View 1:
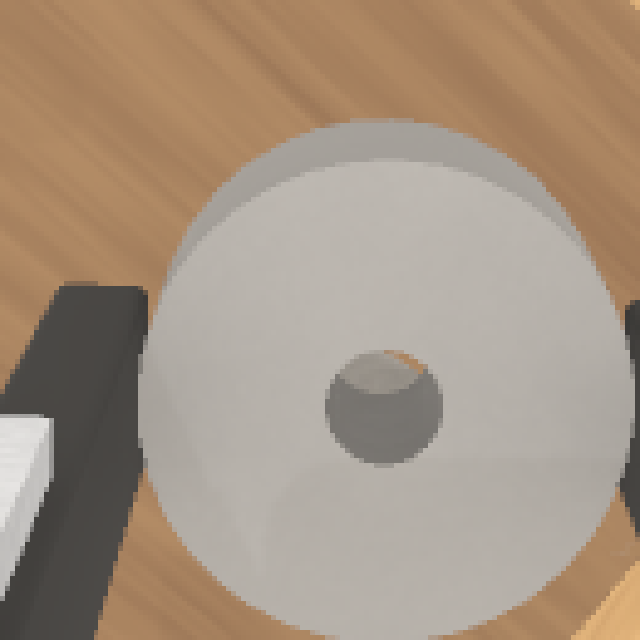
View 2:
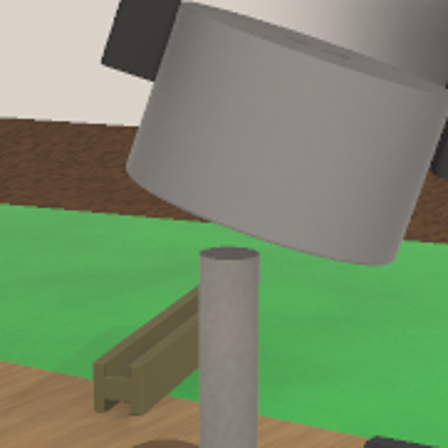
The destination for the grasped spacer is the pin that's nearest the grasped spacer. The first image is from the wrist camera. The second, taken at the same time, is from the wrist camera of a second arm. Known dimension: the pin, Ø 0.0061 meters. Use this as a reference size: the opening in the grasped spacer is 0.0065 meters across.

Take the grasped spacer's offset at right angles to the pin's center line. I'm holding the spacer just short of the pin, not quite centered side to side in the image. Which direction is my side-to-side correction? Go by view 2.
Leftward.
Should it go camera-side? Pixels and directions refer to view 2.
No.
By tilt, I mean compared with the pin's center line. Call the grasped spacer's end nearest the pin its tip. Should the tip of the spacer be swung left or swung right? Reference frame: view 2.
It should be swung right.
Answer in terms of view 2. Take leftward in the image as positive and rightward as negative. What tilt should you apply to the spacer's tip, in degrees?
-18°
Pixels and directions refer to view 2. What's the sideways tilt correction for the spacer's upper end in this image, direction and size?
Left, 18°
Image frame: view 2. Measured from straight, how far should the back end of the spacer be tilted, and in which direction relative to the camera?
2°, toward the camera
